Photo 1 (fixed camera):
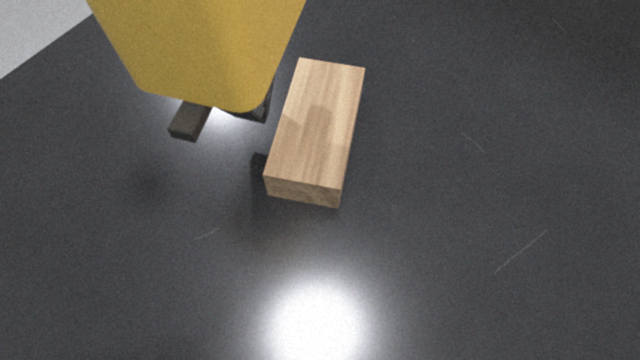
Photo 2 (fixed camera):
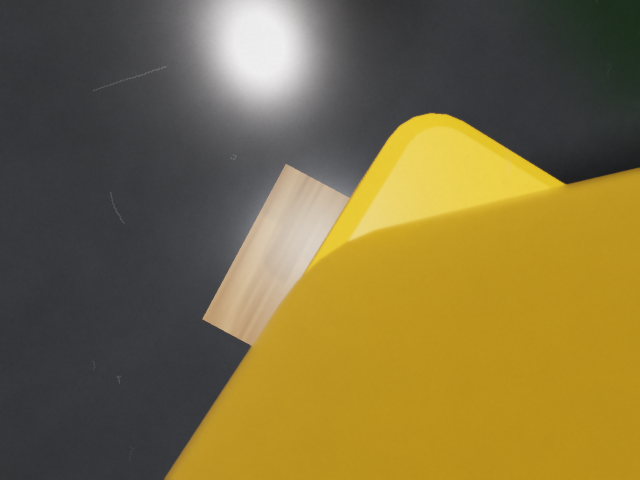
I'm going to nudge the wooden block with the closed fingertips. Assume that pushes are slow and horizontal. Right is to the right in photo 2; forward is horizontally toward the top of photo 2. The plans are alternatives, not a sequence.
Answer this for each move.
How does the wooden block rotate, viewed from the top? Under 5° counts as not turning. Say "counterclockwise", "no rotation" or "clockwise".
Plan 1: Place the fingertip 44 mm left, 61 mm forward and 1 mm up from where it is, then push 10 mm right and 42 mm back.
clockwise
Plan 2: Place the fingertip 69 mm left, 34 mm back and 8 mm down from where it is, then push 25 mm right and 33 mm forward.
no rotation
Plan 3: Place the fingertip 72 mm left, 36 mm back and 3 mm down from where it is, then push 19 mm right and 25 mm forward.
no rotation
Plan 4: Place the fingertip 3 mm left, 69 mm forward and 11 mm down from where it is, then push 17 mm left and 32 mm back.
no rotation
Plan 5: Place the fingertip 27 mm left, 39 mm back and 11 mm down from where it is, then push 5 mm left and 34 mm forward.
clockwise
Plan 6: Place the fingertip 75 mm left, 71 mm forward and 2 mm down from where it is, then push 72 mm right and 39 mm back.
clockwise
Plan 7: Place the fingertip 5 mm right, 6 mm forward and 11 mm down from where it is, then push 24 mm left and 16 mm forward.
counterclockwise
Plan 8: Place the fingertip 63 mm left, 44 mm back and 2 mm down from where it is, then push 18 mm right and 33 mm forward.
no rotation
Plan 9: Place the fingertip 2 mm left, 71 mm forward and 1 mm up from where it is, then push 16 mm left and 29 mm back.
no rotation
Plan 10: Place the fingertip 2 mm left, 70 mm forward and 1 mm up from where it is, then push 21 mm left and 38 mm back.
no rotation
